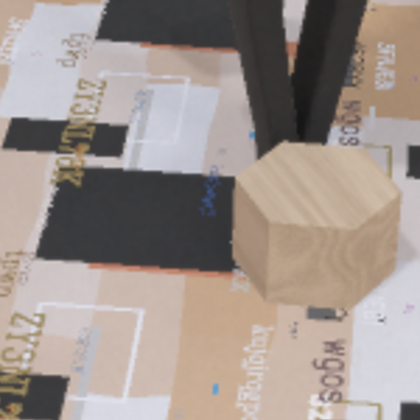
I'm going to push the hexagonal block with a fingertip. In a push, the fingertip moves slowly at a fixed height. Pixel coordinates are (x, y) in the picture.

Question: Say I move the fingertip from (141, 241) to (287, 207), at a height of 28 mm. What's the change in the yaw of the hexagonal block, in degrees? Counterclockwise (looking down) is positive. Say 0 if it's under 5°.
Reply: 0

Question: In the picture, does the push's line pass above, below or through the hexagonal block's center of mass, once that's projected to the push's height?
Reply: Through it

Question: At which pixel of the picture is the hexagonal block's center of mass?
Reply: (315, 224)
